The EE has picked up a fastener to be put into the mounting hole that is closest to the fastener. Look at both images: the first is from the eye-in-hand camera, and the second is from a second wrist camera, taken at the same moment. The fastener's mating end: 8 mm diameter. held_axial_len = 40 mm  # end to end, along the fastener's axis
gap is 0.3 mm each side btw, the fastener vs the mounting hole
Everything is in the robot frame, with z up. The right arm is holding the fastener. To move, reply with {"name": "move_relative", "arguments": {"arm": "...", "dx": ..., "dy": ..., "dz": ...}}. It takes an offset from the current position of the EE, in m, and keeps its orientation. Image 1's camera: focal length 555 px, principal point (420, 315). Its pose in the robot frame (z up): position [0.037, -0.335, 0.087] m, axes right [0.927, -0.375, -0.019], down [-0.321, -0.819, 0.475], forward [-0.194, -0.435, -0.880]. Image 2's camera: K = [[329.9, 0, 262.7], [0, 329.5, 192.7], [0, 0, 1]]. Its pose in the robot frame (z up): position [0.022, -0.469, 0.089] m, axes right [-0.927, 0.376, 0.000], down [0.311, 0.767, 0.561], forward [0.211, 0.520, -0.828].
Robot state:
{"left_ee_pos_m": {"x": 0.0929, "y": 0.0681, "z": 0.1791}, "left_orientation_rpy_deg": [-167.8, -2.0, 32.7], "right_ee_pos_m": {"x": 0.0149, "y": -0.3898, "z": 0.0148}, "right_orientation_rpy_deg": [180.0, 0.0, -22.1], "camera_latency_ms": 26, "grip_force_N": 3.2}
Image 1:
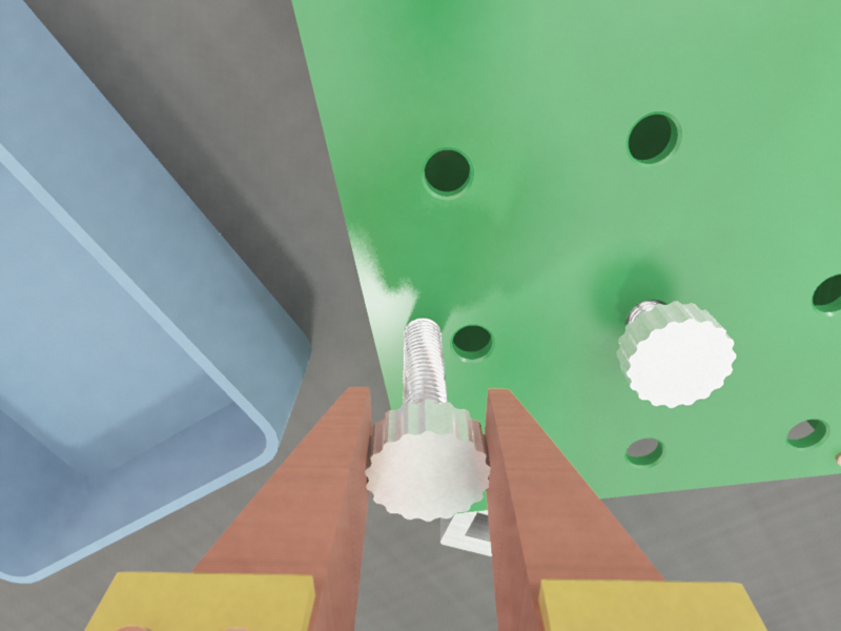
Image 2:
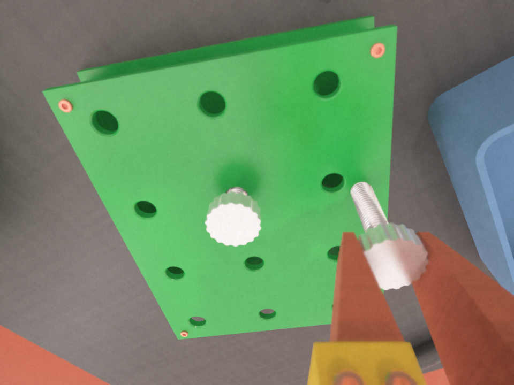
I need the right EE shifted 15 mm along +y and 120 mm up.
{"name": "move_relative", "arguments": {"arm": "right", "dx": 0.0000, "dy": 0.0150, "dz": 0.1200}}
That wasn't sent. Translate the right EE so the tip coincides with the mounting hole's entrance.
{"name": "move_relative", "arguments": {"arm": "right", "dx": 0.0090, "dy": -0.0066, "dz": -0.0004}}
